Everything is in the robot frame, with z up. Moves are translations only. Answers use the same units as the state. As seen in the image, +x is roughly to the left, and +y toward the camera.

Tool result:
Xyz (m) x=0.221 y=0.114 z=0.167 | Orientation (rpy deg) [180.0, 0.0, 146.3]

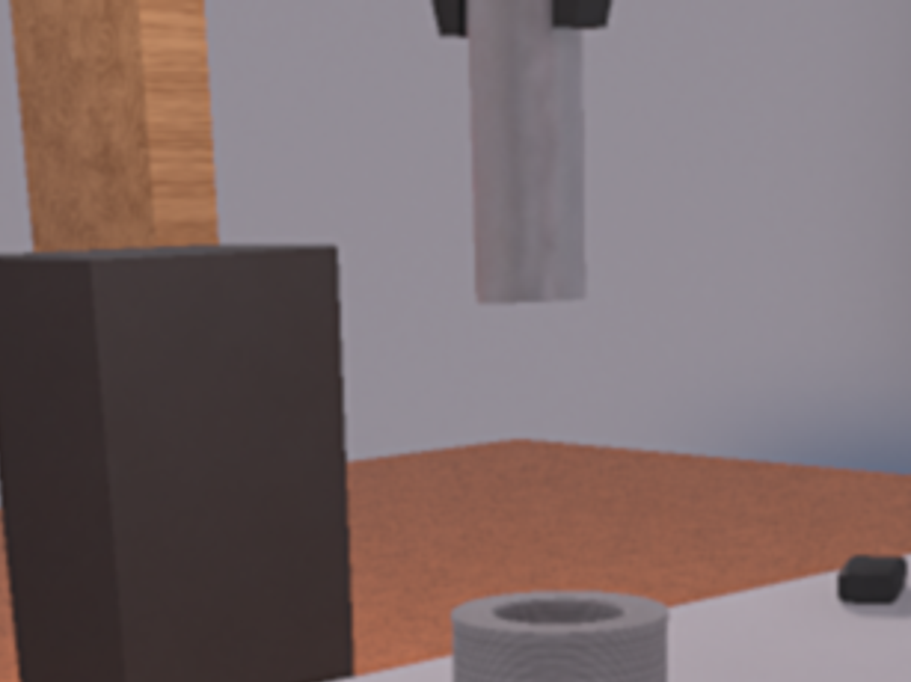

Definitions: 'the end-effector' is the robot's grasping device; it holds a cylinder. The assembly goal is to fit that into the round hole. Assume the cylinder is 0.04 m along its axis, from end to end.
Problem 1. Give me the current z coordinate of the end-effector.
0.167 m
